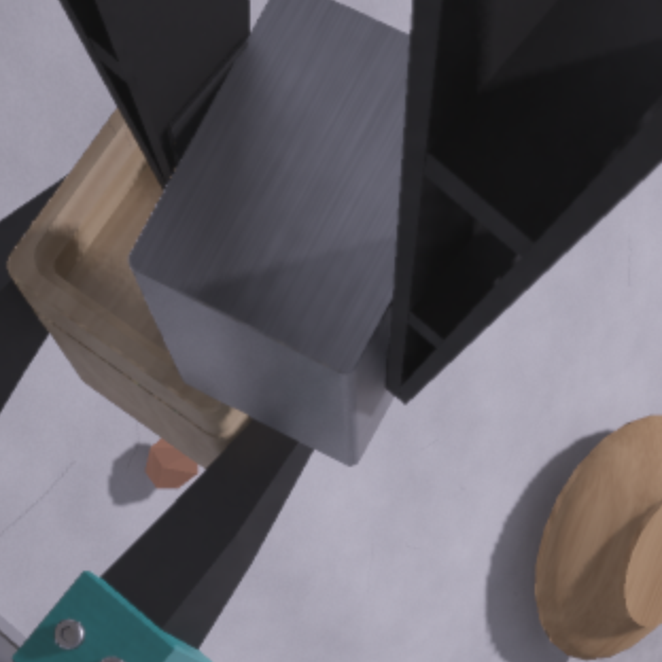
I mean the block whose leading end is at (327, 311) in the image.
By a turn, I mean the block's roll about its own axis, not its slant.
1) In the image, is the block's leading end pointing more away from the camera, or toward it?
away

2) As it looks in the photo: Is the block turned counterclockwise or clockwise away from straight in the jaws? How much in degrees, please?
counterclockwise, 12°

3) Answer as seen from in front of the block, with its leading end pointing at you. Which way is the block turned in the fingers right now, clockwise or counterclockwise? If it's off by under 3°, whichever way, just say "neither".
clockwise

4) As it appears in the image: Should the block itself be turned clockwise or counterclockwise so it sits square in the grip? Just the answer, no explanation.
clockwise
